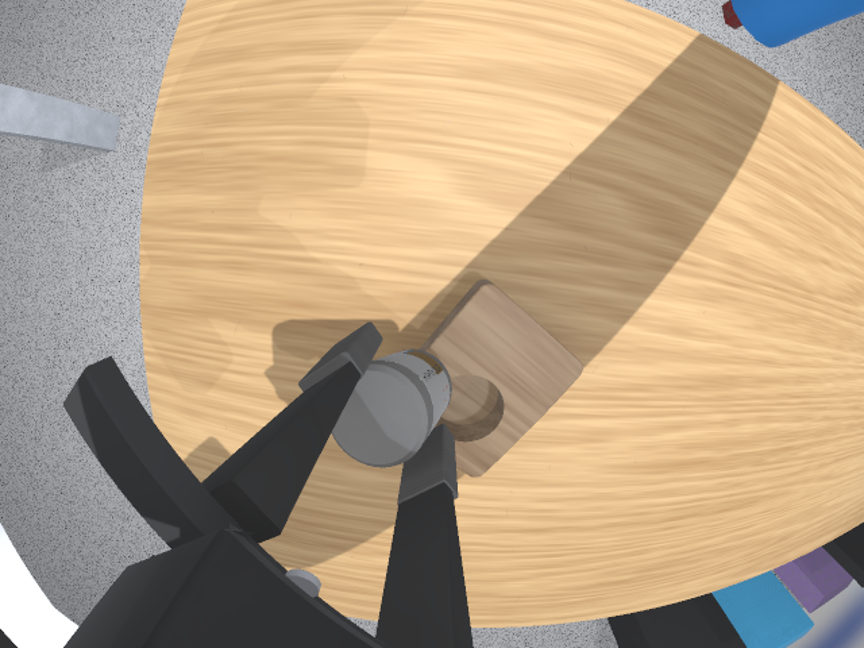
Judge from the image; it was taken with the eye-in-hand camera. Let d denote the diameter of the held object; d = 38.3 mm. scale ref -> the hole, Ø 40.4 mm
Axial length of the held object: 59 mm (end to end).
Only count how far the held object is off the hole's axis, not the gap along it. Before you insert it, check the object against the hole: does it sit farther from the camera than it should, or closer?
Closer
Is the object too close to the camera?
Yes.
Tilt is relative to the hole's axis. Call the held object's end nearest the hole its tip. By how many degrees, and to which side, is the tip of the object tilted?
10° to the right
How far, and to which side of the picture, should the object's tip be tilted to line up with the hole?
10° to the left
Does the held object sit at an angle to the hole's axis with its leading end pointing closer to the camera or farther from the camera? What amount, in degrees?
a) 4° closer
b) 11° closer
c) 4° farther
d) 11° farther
d
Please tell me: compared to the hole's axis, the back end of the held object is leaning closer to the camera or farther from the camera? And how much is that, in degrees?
11° closer
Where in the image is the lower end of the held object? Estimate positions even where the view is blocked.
(414, 387)
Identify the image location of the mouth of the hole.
(467, 409)
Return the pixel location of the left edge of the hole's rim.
(429, 411)
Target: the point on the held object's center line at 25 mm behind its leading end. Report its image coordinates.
(400, 397)
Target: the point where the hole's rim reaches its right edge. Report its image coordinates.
(504, 407)
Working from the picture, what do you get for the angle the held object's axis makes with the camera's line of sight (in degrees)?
18
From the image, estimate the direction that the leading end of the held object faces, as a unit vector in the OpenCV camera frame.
[0.20, -0.03, 0.98]
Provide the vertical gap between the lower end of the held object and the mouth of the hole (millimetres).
10
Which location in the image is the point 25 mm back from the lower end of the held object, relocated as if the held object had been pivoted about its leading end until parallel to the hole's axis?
(411, 408)
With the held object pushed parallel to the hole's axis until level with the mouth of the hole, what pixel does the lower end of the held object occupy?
(415, 380)
